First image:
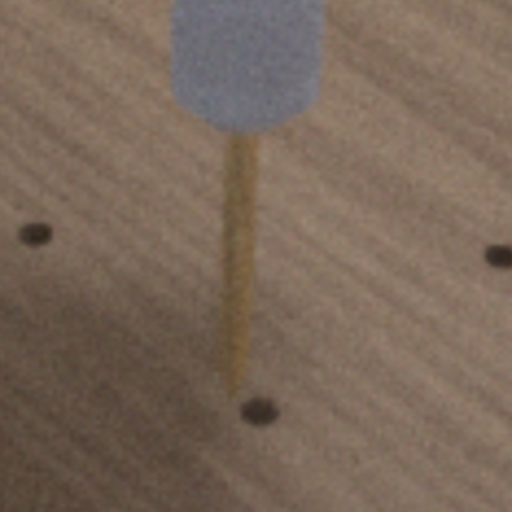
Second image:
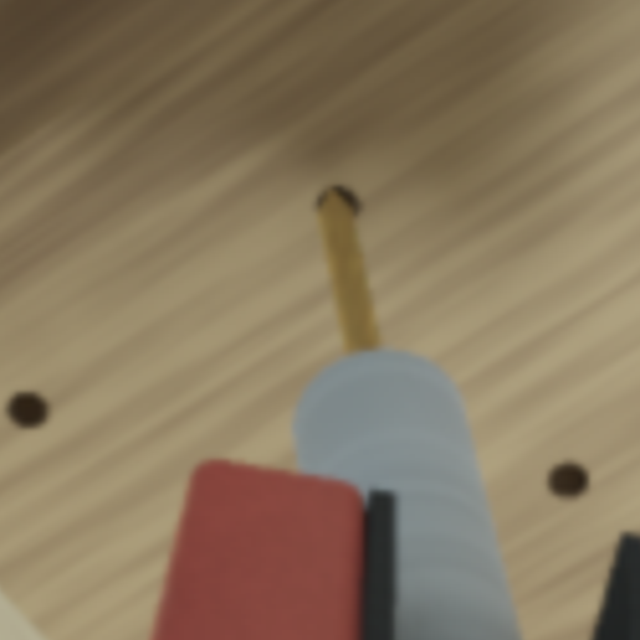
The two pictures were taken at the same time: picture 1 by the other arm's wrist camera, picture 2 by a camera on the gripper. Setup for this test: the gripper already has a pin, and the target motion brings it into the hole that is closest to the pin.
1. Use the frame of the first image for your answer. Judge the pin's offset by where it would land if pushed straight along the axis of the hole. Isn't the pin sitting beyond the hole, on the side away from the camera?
No

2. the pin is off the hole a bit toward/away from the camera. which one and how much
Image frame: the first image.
toward, 0.7 mm

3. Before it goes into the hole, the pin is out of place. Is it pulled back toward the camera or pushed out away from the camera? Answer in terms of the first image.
Pulled back

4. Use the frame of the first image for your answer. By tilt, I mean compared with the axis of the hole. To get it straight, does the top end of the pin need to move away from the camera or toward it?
Toward

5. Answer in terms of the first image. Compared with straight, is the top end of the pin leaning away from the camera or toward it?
Away

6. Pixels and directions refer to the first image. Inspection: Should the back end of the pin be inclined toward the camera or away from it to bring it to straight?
The back end should be inclined 7° toward the camera.

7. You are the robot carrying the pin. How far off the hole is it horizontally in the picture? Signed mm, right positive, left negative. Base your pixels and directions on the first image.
-2.1 mm

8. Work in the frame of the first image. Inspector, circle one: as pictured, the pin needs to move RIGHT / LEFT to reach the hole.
Right

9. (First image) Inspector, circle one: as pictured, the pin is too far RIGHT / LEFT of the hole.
Left
